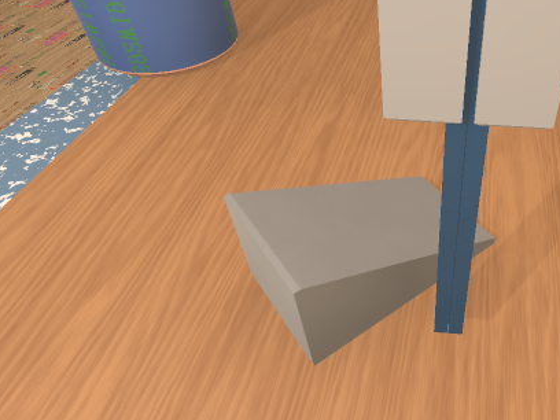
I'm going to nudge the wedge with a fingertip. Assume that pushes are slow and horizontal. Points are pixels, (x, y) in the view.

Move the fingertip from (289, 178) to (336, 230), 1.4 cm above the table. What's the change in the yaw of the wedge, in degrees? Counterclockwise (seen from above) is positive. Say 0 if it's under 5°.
0
